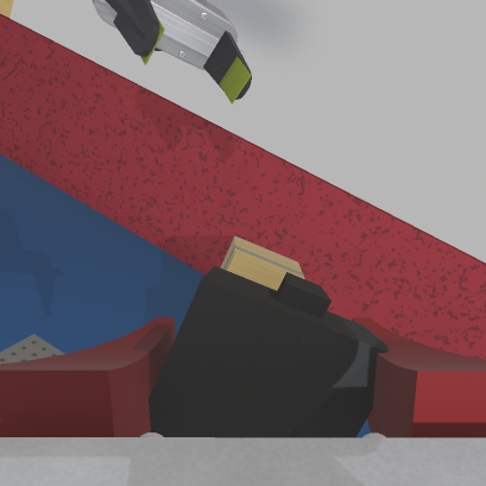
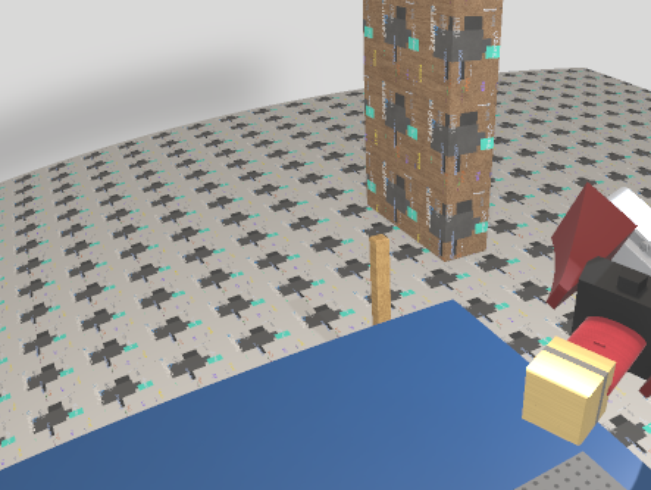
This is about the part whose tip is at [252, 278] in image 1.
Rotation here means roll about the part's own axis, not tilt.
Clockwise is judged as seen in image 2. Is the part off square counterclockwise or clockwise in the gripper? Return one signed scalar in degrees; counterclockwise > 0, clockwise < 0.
24

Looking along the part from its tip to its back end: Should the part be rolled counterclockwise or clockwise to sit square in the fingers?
Clockwise

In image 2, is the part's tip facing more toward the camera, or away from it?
Toward

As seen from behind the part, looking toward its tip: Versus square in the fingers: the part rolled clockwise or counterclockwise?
Clockwise

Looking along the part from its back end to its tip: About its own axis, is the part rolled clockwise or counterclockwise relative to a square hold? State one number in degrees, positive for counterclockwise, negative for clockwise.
-24
